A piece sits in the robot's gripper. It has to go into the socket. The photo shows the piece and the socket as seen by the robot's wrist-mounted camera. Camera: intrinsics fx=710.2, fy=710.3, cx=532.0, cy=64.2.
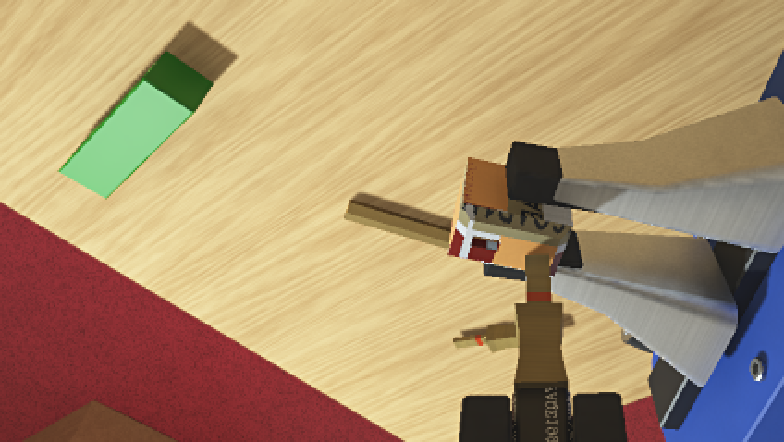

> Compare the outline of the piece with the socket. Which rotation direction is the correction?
Clockwise

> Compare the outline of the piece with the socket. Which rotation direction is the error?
Counterclockwise

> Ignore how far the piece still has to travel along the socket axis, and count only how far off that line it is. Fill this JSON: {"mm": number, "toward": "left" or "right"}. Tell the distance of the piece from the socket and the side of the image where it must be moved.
{"mm": 10.8, "toward": "left"}

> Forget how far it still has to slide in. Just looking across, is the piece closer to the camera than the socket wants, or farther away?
farther away

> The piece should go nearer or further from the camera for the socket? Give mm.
Nearer, 3.4 mm.
